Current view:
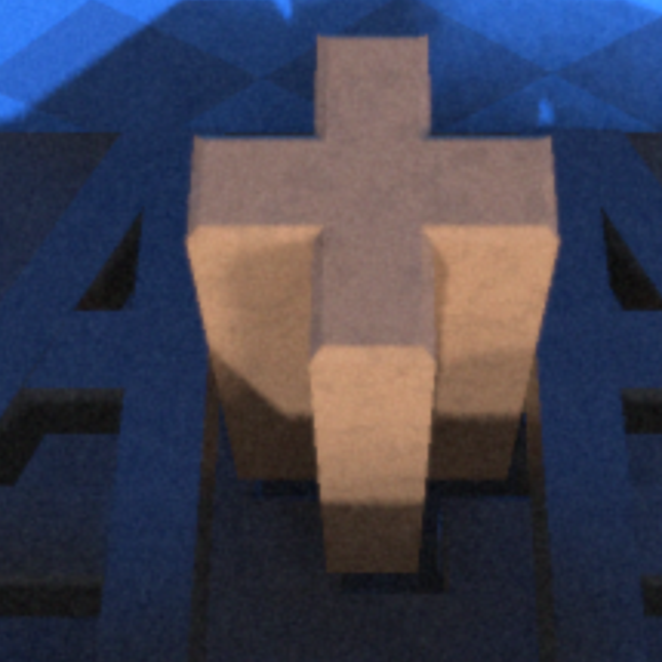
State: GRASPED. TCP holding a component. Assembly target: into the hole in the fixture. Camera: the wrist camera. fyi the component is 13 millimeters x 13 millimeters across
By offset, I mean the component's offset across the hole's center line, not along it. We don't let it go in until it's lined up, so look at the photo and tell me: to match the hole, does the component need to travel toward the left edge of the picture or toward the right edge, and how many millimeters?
Toward the right edge, 1.0 mm
